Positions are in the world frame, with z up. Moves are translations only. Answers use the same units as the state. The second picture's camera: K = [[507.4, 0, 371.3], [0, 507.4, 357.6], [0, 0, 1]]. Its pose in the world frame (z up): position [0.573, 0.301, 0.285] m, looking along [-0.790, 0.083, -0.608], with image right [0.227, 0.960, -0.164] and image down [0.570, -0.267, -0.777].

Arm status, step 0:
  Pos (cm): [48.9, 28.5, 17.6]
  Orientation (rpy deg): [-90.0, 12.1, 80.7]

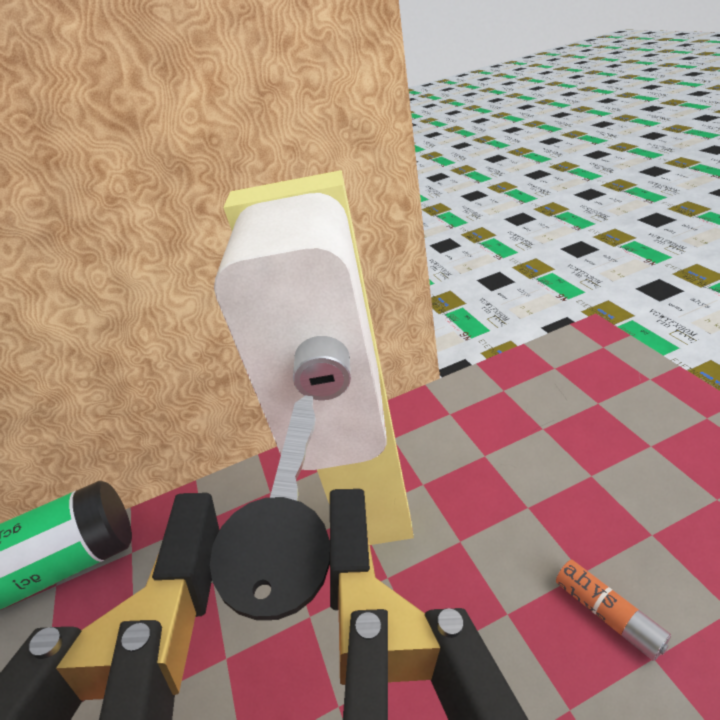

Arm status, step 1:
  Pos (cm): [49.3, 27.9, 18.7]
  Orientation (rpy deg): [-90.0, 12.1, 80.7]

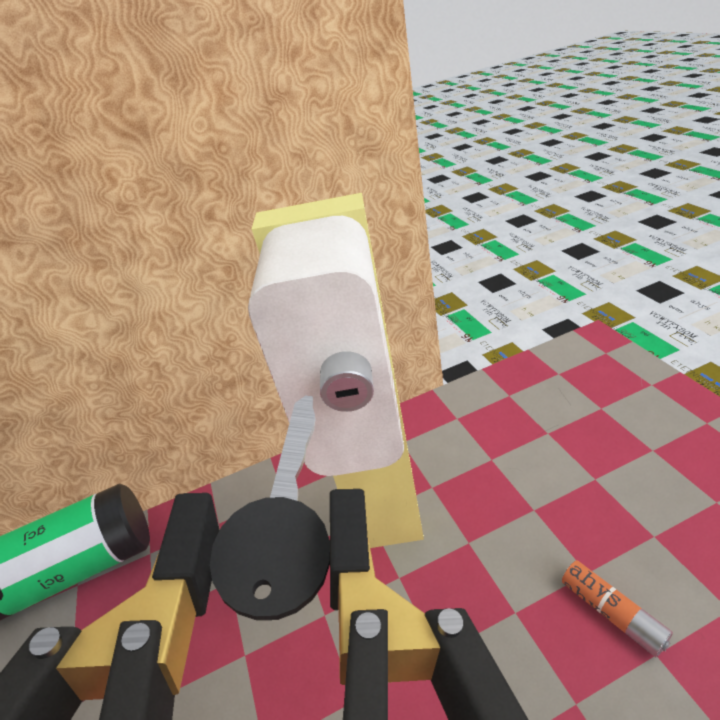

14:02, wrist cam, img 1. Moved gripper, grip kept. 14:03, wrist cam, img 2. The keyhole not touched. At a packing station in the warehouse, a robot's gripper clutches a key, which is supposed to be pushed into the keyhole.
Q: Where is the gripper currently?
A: [49.3, 27.9, 18.7]

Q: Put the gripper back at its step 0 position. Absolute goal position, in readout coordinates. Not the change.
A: [48.9, 28.5, 17.6]
